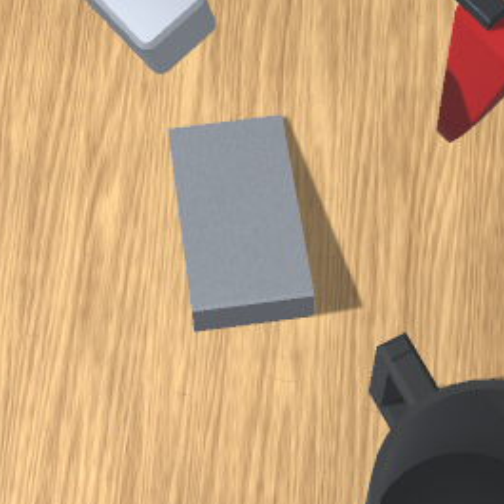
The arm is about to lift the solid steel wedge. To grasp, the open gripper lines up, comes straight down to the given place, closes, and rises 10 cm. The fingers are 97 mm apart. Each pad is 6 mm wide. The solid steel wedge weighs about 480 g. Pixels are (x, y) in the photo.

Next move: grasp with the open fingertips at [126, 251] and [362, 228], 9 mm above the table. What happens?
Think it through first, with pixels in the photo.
Way in: clear.
The fingers overlap it by 8 mm from their tips.
Width at the pads: 48 mm
Once gripped, the pads press on it head-on.
Weight: about 480 g
Center of mass: [242, 240], 1 mm horizontally from the middle of where it's gripped
The pads can hold that.
Answer: It's held firmly, and lifts cleanly.
